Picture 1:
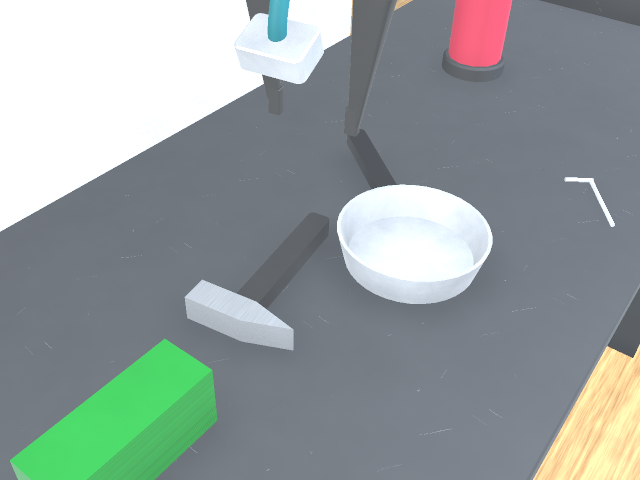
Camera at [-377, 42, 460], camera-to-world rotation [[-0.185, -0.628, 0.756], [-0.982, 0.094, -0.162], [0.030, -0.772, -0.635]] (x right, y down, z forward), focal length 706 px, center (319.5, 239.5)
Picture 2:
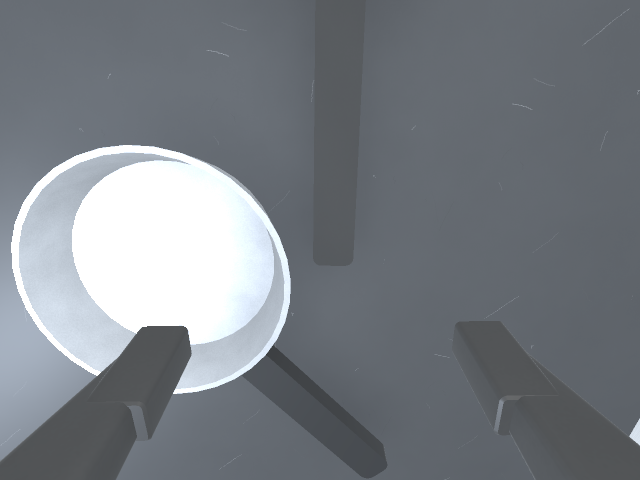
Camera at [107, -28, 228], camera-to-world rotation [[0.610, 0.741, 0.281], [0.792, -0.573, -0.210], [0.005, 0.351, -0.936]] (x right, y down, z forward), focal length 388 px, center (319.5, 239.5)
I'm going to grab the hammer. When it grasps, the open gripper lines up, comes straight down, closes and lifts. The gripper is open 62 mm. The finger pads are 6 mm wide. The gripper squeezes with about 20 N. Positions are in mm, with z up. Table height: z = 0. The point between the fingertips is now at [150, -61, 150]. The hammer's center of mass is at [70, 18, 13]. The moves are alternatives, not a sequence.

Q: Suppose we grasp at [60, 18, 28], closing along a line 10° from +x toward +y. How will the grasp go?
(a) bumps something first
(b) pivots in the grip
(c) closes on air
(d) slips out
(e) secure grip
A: c

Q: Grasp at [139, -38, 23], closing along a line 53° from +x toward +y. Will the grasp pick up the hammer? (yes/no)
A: no

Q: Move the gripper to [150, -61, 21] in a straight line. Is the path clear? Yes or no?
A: No

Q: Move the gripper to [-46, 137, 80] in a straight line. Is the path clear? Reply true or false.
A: true
